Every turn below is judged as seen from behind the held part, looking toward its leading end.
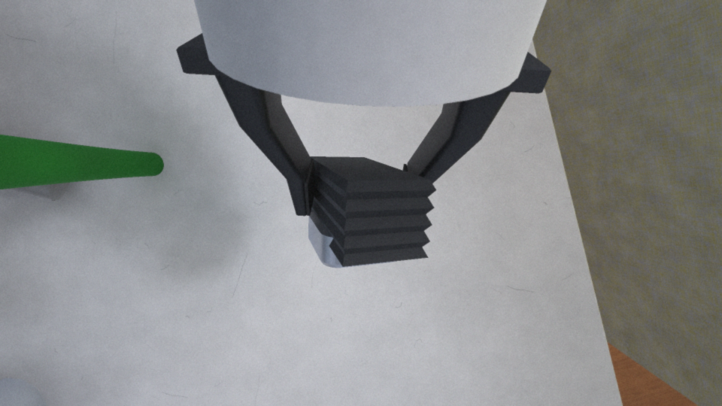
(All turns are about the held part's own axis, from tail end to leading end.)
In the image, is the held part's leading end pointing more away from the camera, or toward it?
away

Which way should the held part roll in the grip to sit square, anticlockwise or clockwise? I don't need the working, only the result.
clockwise

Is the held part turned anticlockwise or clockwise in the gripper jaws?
anticlockwise
